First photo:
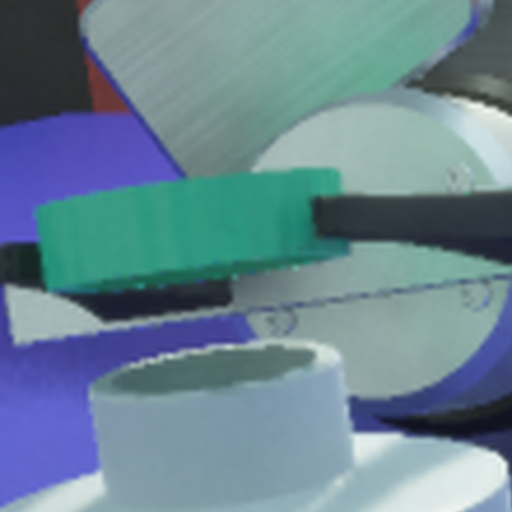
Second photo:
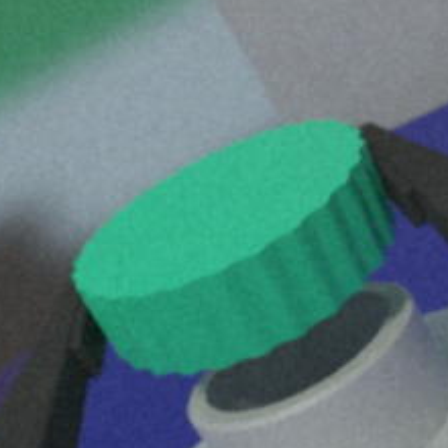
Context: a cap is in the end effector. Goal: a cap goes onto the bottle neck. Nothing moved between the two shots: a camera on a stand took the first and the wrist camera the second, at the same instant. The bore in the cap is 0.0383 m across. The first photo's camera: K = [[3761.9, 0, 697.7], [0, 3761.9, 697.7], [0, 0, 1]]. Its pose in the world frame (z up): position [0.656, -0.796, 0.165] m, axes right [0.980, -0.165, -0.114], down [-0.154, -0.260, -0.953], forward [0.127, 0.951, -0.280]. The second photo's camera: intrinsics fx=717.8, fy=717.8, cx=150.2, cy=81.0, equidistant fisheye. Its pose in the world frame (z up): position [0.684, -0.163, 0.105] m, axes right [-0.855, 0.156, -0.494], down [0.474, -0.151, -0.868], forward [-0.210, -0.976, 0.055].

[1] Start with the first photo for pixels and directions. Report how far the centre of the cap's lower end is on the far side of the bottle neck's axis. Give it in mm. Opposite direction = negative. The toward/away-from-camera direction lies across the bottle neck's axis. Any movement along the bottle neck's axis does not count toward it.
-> 0.1
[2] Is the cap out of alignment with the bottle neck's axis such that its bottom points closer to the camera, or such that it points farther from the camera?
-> Closer
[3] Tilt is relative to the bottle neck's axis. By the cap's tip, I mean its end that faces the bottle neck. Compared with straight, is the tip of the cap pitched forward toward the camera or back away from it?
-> The tip is pitched forward toward the camera.
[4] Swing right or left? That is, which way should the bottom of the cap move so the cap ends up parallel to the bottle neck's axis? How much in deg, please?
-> 1 deg right
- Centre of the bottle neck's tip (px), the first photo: [214, 368]
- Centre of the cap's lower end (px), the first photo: [200, 273]
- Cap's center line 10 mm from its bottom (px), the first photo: [190, 203]
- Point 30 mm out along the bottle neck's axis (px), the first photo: [182, 160]
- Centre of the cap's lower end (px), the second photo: [250, 270]
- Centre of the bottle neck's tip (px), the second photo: [295, 348]
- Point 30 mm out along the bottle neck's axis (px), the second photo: [194, 171]
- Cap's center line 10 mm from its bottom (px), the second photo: [219, 212]
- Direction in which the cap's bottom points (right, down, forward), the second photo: [0.46, 0.87, 0.15]
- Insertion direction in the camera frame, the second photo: [0.49, 0.87, -0.05]
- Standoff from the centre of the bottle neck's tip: 13.8 mm
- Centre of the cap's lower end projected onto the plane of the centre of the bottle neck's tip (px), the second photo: [295, 349]
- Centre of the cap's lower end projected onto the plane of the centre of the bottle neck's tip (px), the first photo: [214, 368]
